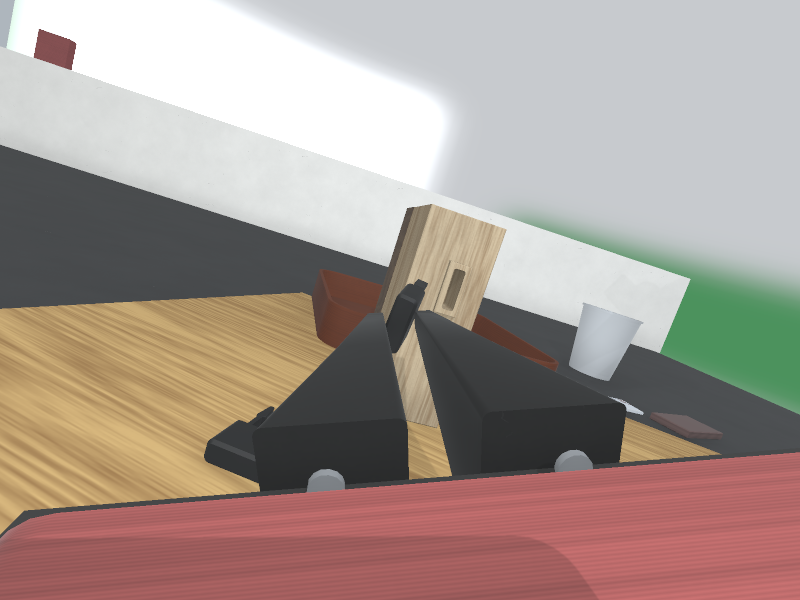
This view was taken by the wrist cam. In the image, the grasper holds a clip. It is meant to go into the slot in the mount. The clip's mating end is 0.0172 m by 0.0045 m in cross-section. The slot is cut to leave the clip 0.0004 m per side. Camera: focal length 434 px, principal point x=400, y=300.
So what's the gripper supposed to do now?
Swing the clip's tail end 19.6° to the right and 5.4° toward the top of the picture, pivoting on its tip. Roll it 3.9° anticlockwise, as seen from its tail end. Move the clip 17.0 mm to the right and 2.0 mm toward the top of the picture. Then guide it straight in.
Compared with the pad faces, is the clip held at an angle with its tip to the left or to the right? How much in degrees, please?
right, 17.5°
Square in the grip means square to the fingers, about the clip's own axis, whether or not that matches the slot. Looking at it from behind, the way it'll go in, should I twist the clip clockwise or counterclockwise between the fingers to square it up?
counterclockwise
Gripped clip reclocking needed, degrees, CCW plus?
+23.2°
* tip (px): x=416, y=297
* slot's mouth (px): x=453, y=290
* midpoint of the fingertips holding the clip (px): x=399, y=319
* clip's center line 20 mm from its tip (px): x=405, y=312
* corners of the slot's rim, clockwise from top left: x=454, y=268, x=466, y=271, x=452, y=311, x=441, y=308
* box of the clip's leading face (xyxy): [404, 278, 428, 316]
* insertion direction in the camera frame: [-0.12, -0.18, 0.98]
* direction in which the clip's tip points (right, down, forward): [0.22, -0.27, 0.94]
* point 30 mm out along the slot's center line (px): x=473, y=303
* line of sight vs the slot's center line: 16.6°
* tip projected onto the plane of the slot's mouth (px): x=414, y=295
